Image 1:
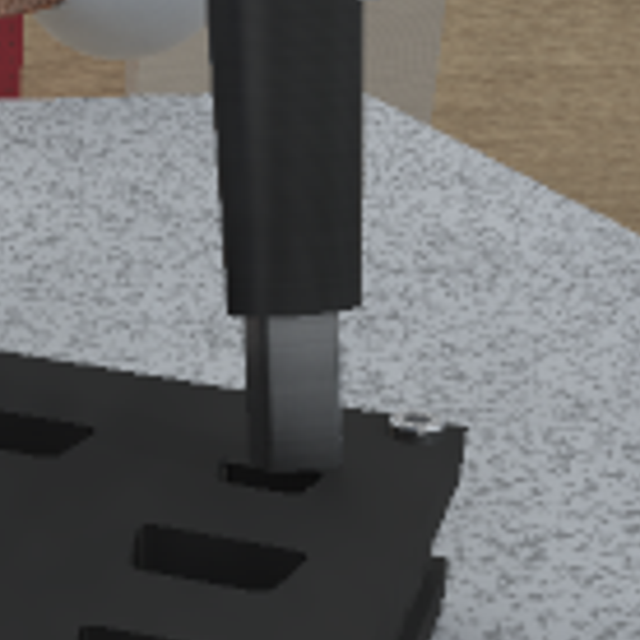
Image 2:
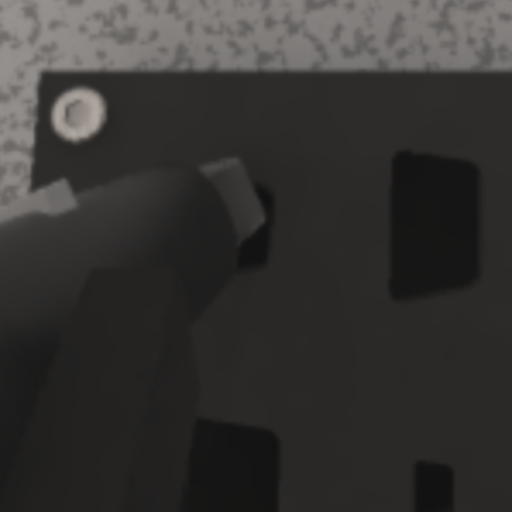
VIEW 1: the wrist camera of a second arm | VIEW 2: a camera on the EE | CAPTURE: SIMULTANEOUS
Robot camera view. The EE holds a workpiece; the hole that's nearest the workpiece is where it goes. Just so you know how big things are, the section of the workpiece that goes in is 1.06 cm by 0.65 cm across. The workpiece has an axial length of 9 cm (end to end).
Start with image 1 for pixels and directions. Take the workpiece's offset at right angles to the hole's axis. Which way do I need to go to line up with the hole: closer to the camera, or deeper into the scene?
Closer to the camera.
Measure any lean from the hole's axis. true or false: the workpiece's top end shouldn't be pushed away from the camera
true
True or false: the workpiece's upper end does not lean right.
true
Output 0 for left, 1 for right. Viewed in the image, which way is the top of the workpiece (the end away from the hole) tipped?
0
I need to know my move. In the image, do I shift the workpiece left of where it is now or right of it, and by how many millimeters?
Left of it, 3.6 mm
